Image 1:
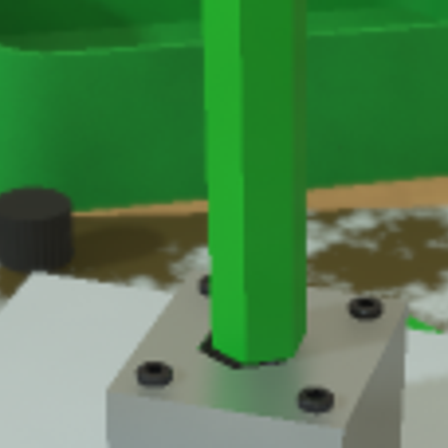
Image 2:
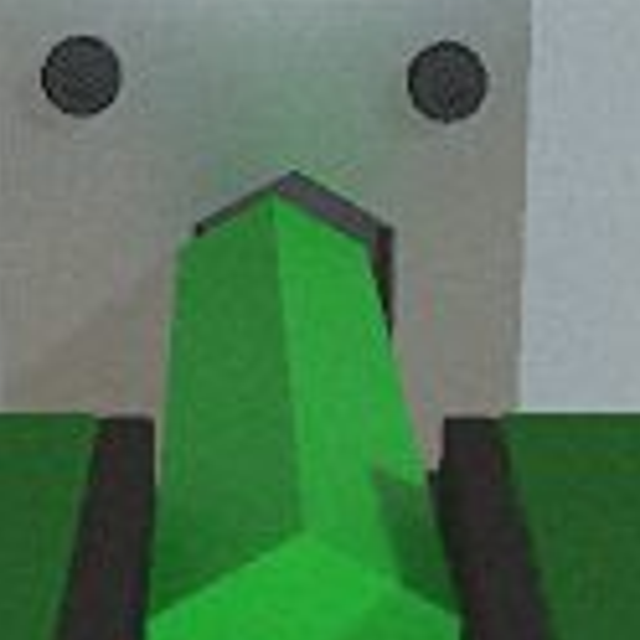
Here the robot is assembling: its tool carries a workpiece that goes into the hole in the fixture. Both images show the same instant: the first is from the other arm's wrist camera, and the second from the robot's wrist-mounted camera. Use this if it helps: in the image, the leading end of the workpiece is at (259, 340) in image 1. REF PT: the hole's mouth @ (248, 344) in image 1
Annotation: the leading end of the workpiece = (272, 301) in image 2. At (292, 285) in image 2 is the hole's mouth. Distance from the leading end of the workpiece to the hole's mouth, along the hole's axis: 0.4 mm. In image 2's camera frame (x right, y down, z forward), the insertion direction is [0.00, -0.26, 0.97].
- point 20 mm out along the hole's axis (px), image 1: (249, 221)
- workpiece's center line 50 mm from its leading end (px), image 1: (255, 20)
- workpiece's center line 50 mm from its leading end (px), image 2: (285, 474)
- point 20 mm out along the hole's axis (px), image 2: (294, 353)
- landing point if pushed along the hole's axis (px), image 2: (272, 300)
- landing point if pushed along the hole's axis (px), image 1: (259, 342)
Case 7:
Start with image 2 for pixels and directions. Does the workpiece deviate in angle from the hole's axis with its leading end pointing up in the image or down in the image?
down
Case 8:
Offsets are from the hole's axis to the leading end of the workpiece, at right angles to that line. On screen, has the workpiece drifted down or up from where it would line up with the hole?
Down
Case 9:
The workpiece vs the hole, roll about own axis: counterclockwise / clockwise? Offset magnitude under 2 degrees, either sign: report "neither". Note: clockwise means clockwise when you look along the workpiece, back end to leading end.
neither
